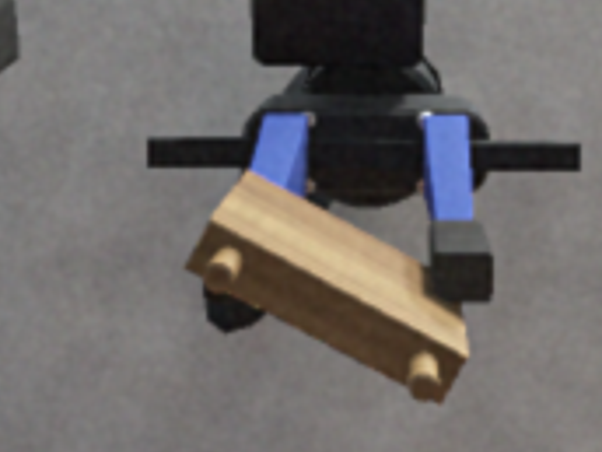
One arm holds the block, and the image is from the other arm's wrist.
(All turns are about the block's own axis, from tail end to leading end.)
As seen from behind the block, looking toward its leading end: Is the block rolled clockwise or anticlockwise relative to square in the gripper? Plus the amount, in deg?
Anticlockwise, 28 degrees
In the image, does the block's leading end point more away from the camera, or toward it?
Toward
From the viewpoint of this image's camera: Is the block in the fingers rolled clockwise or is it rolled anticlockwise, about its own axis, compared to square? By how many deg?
Clockwise, 28 degrees
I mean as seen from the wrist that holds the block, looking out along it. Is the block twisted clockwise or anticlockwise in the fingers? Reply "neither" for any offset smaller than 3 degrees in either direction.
Anticlockwise
